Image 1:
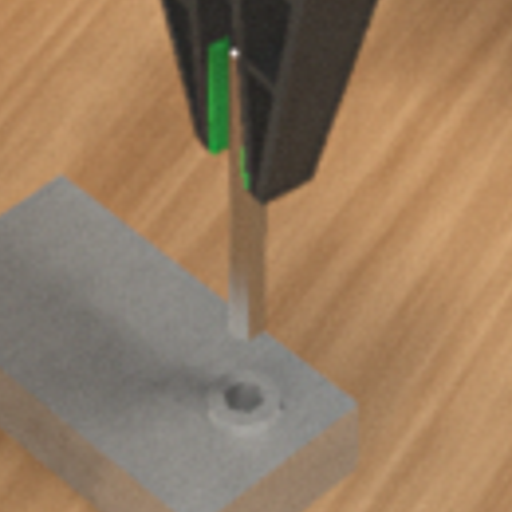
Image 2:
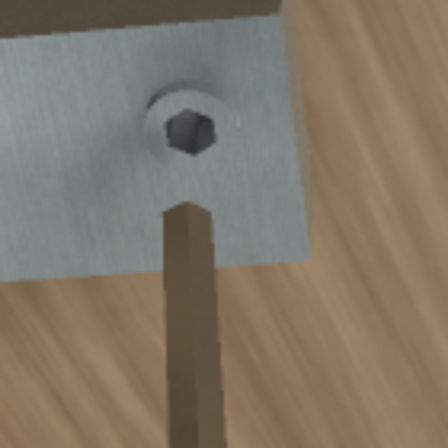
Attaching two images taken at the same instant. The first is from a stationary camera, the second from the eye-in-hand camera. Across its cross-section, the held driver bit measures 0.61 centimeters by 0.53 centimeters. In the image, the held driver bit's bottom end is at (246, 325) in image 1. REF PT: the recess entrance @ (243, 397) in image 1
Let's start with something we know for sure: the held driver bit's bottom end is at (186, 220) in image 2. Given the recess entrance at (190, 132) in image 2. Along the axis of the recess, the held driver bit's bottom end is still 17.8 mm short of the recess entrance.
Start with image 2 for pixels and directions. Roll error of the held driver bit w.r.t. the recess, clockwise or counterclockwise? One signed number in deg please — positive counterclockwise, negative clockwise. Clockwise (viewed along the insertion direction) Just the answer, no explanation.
-9
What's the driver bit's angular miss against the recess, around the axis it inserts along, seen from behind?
9 degrees clockwise
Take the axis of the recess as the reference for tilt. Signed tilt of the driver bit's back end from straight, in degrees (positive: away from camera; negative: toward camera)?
+3°
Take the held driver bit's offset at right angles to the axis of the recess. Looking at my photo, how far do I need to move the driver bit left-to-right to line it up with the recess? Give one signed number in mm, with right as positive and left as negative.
-1.1 mm
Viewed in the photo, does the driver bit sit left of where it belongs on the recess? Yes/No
No
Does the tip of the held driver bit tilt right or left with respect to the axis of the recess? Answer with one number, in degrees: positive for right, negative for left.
-7
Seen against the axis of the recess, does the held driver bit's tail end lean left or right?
right
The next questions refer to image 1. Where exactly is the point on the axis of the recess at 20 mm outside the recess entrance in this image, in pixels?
(242, 311)
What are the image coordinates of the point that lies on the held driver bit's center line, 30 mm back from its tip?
(247, 209)
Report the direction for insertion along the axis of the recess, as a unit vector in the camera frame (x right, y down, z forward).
[-0.01, 0.69, 0.72]
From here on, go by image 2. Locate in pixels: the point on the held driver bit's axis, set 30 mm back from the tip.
(195, 417)
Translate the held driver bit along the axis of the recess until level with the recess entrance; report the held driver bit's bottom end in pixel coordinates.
(199, 133)
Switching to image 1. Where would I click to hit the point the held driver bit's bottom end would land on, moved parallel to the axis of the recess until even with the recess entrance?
(247, 401)
